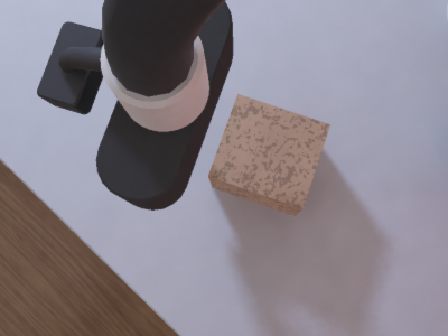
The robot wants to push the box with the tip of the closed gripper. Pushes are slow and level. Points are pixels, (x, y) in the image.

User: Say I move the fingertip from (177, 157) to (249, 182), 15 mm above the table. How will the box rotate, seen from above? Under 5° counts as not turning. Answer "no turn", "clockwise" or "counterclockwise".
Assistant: counterclockwise
